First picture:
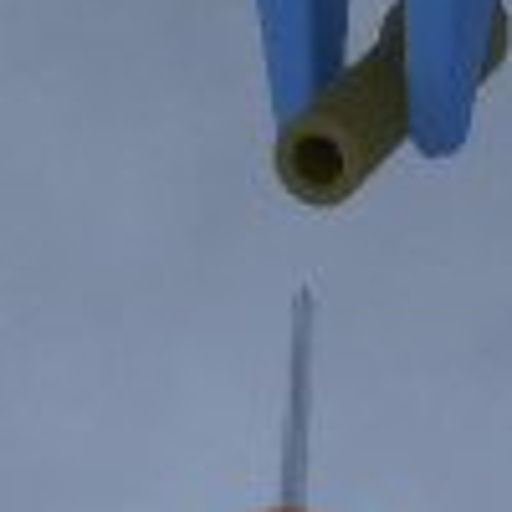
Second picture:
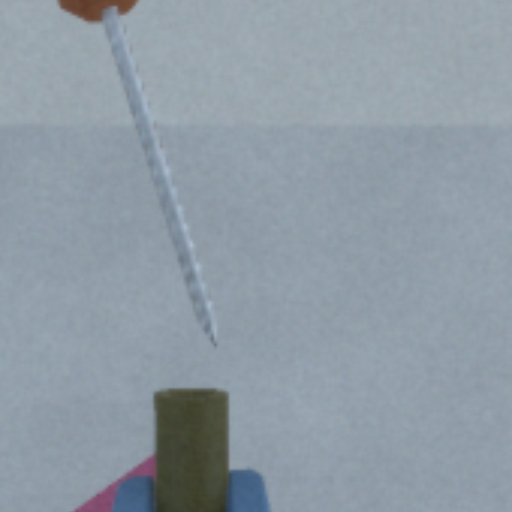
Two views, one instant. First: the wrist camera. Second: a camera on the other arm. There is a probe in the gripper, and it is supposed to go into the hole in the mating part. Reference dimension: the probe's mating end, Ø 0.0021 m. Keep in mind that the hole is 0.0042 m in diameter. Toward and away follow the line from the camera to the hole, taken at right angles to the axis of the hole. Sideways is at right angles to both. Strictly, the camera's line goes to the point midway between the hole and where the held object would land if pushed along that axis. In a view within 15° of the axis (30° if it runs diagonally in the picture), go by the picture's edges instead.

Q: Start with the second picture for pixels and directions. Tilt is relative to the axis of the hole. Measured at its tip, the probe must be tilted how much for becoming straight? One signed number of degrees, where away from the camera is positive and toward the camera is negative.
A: +10°
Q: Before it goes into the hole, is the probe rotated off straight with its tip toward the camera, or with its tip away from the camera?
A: It's rotated with its tip toward the camera.
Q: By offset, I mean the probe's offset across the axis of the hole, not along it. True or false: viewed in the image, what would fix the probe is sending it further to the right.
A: False
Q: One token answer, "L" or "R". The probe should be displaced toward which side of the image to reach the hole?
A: L
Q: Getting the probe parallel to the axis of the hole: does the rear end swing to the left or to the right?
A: right
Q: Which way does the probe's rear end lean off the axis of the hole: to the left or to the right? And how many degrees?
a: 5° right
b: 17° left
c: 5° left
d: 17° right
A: b
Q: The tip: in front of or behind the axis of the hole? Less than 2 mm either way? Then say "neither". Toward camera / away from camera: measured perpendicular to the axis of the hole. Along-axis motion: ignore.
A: behind
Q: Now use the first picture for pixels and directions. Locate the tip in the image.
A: x=304, y=286
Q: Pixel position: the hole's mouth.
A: x=317, y=161
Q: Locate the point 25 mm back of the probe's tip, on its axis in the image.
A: x=294, y=453
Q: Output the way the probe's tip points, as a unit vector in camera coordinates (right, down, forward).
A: [-0.01, -0.63, 0.77]
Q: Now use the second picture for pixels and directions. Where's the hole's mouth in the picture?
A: x=191, y=393
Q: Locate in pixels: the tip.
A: x=215, y=346
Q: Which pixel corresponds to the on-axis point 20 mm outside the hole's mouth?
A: x=188, y=192
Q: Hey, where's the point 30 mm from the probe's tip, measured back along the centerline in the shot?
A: x=130, y=78
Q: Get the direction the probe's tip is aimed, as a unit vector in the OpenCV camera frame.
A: [0.30, 0.95, 0.05]
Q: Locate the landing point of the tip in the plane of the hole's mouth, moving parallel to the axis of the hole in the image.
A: x=215, y=381
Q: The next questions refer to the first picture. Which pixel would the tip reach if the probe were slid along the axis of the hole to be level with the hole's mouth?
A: x=320, y=268
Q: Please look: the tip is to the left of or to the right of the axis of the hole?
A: right
